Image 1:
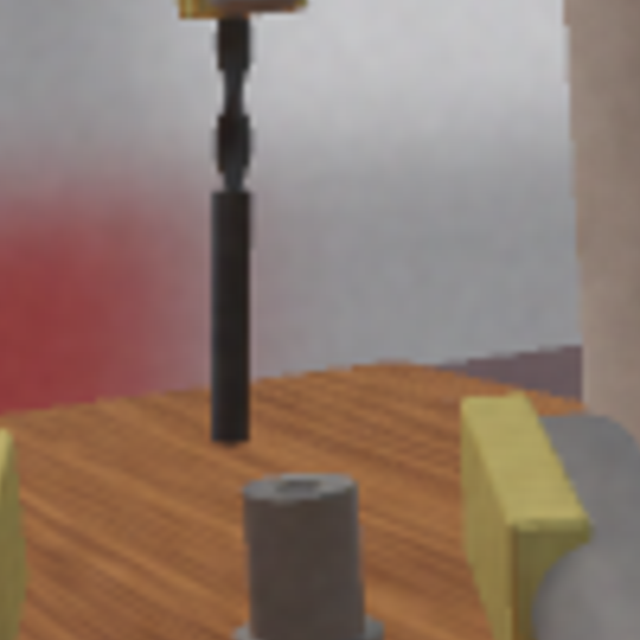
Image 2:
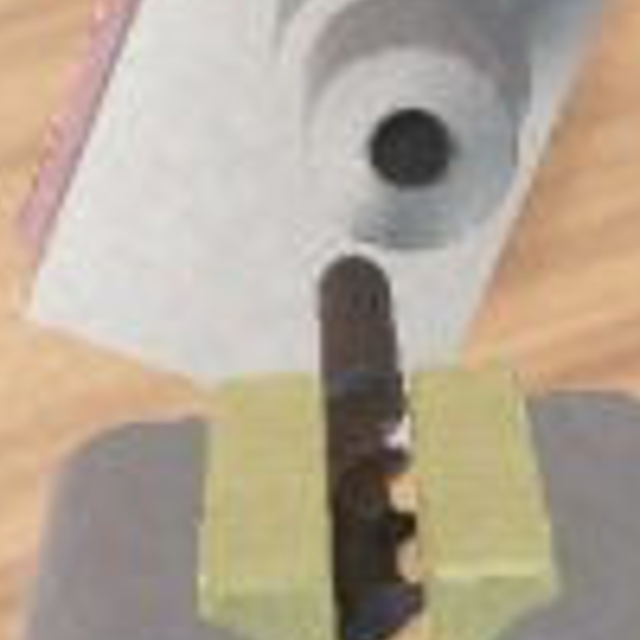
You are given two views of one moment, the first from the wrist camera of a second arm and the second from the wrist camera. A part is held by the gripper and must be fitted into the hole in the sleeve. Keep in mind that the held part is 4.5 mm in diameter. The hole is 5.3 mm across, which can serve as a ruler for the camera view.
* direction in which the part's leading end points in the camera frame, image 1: [-0.01, 0.99, 0.15]
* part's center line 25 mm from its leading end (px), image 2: (361, 385)
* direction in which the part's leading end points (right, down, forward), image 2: [0.03, -0.22, 0.97]
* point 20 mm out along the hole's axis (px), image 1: (288, 314)

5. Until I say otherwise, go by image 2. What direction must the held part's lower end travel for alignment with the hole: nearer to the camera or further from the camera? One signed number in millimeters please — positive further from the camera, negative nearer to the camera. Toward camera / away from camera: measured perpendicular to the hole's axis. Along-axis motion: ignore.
-7

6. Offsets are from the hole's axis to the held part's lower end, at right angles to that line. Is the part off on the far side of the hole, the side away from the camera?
Yes
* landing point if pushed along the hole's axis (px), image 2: (352, 266)
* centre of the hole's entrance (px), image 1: (299, 484)
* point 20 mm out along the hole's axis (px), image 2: (423, 239)
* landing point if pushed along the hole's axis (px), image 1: (231, 483)
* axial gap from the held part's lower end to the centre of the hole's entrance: 5 mm
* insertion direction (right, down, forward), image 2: [0.03, -0.30, 0.95]

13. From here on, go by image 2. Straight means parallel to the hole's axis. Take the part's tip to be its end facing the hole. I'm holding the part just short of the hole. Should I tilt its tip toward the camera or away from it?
Toward the camera.

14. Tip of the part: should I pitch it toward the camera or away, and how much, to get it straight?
Toward, 5°

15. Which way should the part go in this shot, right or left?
It should go right.

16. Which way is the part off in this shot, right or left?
It's off to the left.
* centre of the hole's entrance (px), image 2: (411, 151)
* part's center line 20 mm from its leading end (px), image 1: (231, 274)
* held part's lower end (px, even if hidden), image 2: (353, 288)
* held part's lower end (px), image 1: (228, 443)
